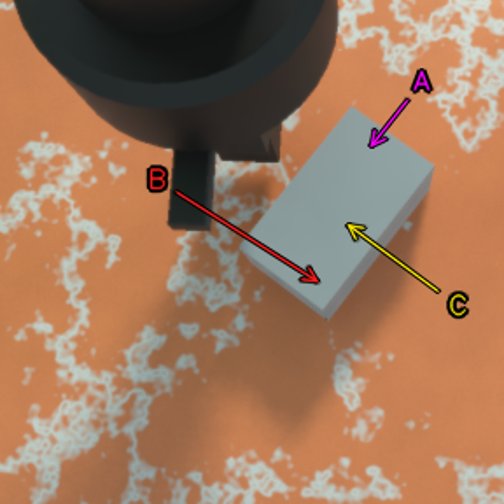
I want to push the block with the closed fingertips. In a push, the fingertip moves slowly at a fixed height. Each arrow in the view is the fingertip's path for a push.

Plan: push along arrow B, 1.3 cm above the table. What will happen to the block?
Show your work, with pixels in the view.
The push goes from (176, 192) to (317, 281).
In the view, it goes mostly right.
The center of mass is at (339, 216).
The push's line passes below the center of mass.
Pushing right, below the center of mass, turns it counterclockwise.
Answer: It slides, and turns counterclockwise by about 50° (seen from above).
